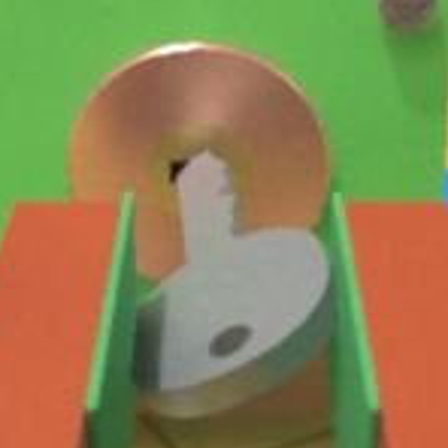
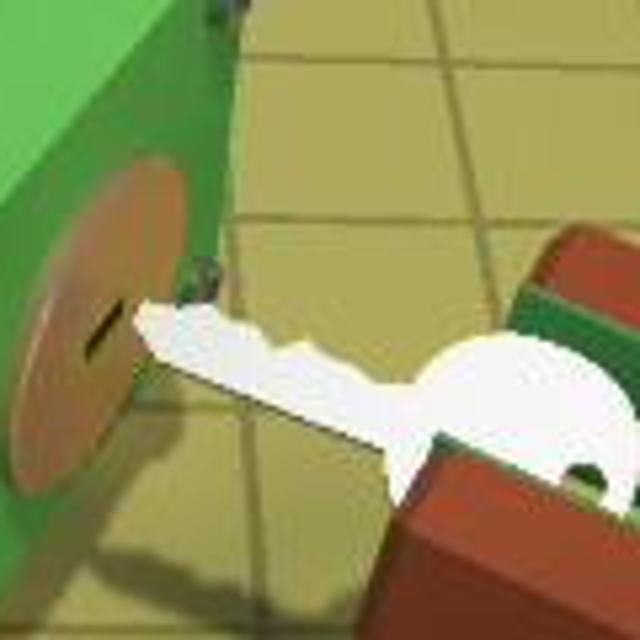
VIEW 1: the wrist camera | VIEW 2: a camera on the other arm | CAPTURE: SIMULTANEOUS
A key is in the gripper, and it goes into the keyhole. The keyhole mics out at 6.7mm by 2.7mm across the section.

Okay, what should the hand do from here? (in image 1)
Tilt the key's back end 6 degrees left and 4 degrees towards the camera, pivoting on its tip. Twist it 27 degrees clockwise, as seen from its back end. Move the key 1 mm left and 2 mm away from the camera. Then push it straight in.
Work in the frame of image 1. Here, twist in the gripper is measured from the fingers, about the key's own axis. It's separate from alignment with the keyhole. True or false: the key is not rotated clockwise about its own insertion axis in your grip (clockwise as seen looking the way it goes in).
True
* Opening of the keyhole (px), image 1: (199, 172)
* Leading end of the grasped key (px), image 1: (205, 162)
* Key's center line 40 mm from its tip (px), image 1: (239, 361)
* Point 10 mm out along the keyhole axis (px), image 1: (196, 205)
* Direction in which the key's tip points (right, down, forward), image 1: [-0.09, -0.40, 0.91]
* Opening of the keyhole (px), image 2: (104, 328)
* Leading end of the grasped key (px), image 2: (139, 315)
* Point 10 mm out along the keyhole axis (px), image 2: (211, 373)
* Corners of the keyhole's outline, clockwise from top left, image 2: (124, 292), (122, 314), (84, 364), (86, 342)
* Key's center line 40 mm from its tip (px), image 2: (590, 492)
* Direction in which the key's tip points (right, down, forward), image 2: [-0.91, -0.36, 0.20]
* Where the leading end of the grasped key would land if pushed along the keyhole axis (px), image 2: (110, 303)
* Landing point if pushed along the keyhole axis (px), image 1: (205, 153)
